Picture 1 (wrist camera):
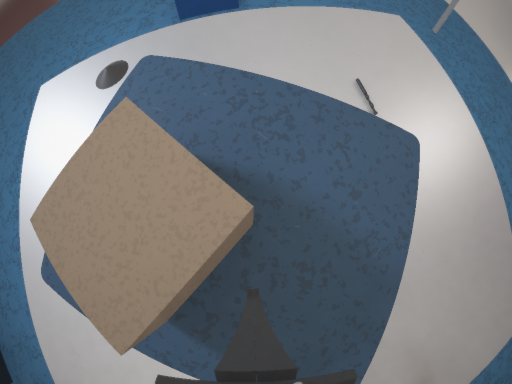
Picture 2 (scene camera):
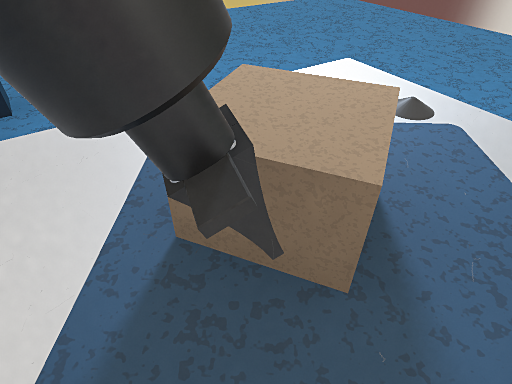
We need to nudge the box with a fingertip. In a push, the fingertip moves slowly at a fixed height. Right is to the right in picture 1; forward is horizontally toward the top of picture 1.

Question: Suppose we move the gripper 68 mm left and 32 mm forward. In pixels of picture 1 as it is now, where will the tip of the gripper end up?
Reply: [166, 246]

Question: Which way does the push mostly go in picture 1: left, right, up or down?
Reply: left

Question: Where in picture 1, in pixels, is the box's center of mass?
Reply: [139, 224]

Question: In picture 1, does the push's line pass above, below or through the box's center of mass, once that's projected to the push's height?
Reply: Through it

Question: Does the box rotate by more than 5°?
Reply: No.

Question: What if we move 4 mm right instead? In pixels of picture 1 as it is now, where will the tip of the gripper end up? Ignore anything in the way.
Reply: [259, 291]

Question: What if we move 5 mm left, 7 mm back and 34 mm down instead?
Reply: [247, 292]

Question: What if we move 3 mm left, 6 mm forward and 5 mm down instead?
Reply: [249, 283]

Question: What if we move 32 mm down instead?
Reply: [253, 285]

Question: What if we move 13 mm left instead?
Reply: [235, 291]

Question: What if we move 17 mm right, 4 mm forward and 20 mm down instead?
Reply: [274, 283]

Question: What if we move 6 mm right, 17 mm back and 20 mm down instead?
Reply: [259, 306]

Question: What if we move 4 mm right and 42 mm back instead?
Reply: [258, 342]
